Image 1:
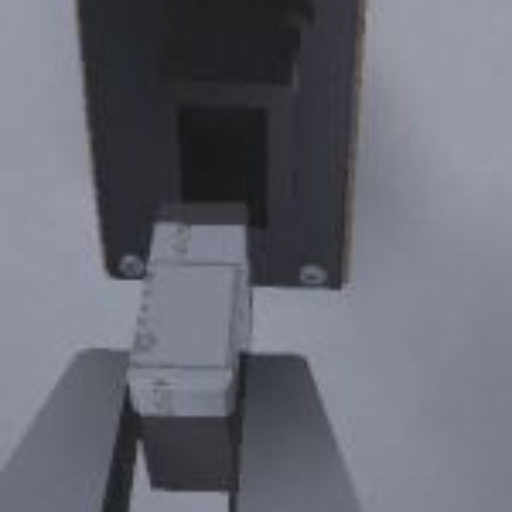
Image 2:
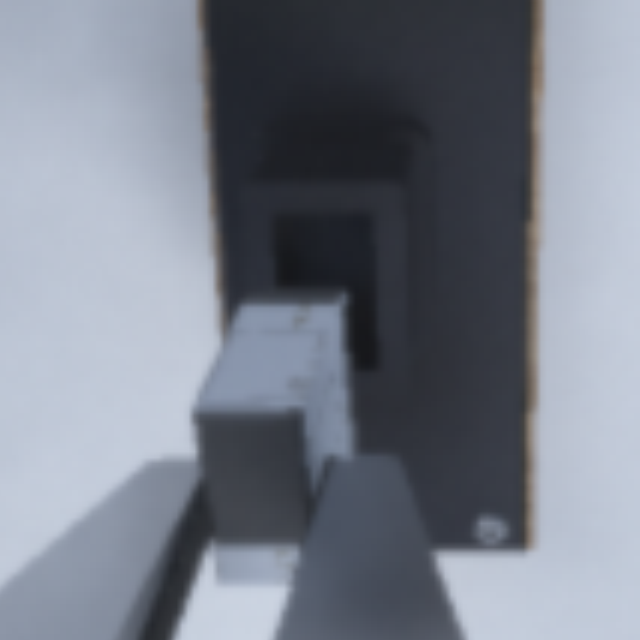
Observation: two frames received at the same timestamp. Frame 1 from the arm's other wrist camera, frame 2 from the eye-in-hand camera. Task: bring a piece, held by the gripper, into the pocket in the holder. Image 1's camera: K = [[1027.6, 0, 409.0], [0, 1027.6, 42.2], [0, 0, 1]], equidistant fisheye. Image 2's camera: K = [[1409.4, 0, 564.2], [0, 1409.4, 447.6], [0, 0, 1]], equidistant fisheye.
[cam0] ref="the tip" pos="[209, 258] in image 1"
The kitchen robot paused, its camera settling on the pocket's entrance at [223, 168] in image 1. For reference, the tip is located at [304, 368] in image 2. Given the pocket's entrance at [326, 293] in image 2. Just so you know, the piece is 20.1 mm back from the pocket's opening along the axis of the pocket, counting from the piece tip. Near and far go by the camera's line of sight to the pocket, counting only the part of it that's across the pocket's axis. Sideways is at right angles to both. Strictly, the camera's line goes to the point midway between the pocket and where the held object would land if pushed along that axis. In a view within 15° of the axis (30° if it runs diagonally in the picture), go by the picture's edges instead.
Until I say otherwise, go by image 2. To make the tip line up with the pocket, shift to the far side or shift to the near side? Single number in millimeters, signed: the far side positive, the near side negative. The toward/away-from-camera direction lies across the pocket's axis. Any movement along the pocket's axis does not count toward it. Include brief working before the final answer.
Image 2: tip at [304, 368], pocket at [326, 293]
Image 1: tip at [209, 258], pocket at [223, 168]
Let g be the gap along the axis, d the offset away from image 2's camera, and s the offset to the right in image 2
s ≈ 0.3 mm
In image 2 it looks 8.7 mm out along the axis: 0.4 g + 0.92 d = 8.7
In image 1 it looks 11.6 mm out along the axis: 0.61 g - 0.78 d - 0.16 s = 11.6
Solving: g = 20.0 mm, d = 0.7 mm
Final answer: -0.7
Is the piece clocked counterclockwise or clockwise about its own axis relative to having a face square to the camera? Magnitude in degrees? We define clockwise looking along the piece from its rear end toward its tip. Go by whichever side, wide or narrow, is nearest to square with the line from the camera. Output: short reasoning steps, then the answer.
Across its tip, its midline runs from [265, 369] to [343, 367]
Square to the camera, that would run from [266, 355] to [341, 381]
So it's rolled about 23° counterclockwise
Final answer: 23° counterclockwise
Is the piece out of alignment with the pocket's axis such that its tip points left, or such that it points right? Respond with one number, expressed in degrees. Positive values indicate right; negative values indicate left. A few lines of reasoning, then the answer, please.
Tip at [304, 368]
20 mm back along its center line: [274, 455]
If it were straight, that would be at [276, 455]
The difference has a component of 2.4 px left
At about 10.06 px/mm, that's 2.4 / 10.06 = 0.2 mm
Its rear end leans asin(0.2 / 20) = 1° that way, so its tip points right
Final answer: 1
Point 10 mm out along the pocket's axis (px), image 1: [217, 213]
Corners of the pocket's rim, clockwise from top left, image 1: [176, 103], [268, 107], [268, 228], [183, 224]
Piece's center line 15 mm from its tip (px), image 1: [198, 344]
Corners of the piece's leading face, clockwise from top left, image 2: [257, 295], [337, 293], [350, 438], [273, 439]
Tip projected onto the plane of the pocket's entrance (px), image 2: [327, 299]
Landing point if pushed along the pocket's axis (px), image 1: [223, 164]
